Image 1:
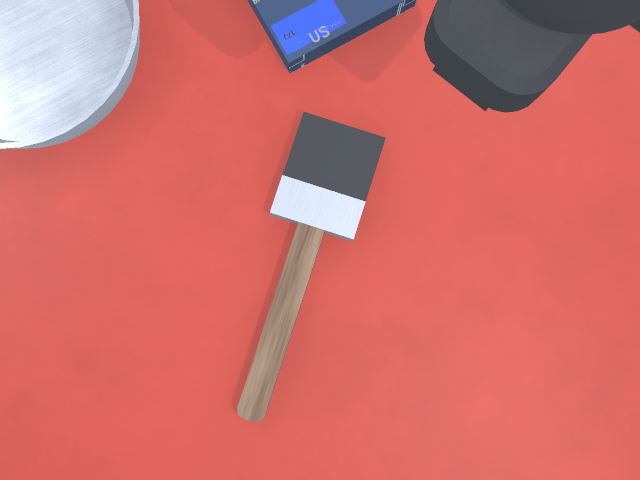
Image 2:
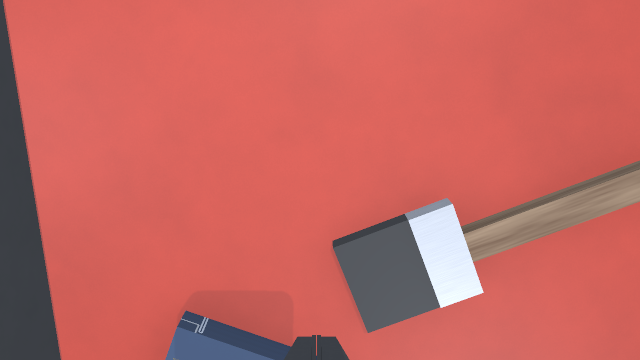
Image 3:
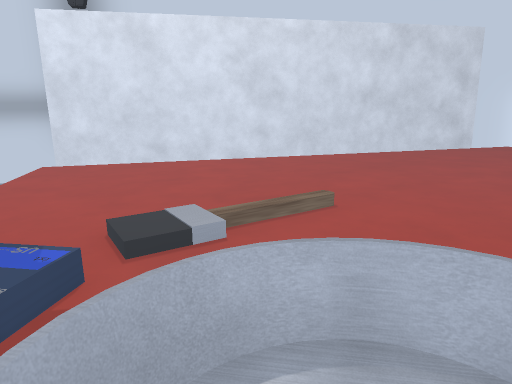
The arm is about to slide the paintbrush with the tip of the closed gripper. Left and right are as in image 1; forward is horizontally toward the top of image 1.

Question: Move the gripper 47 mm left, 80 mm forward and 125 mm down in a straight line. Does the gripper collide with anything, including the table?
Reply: No
